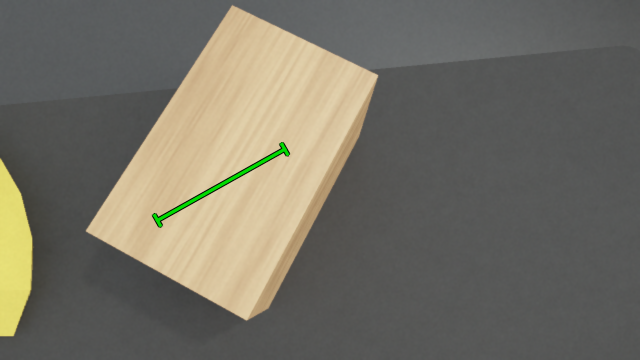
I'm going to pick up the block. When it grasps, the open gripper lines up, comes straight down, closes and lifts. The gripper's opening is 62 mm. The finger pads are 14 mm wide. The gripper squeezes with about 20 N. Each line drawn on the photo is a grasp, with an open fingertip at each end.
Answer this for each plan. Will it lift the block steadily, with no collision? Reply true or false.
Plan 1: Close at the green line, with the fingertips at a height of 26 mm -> false
